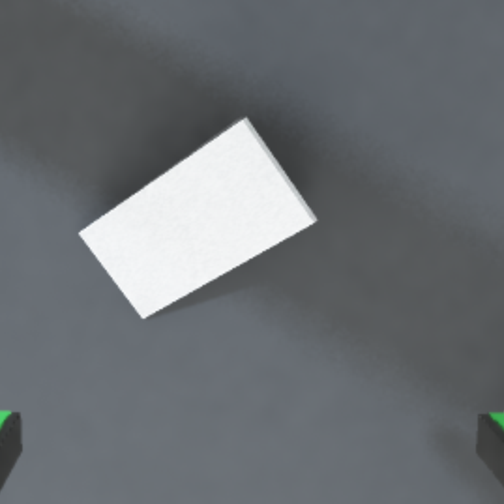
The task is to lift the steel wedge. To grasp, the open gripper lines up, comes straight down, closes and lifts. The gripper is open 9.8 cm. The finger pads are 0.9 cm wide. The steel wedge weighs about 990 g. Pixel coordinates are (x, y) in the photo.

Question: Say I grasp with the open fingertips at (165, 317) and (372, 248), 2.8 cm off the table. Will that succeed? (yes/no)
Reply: no
